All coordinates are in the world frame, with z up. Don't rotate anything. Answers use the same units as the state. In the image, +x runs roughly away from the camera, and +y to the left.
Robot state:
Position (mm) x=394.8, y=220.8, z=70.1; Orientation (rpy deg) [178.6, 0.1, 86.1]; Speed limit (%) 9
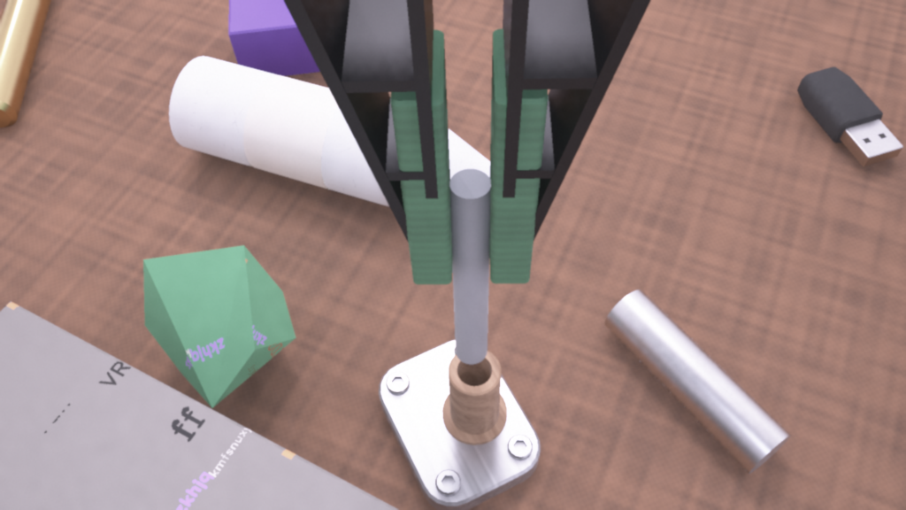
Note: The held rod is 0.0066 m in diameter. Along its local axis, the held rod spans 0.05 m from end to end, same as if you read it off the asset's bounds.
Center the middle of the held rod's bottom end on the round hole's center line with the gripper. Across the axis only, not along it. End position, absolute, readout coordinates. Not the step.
x=394.3, y=220.2, z=70.1
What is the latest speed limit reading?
9%
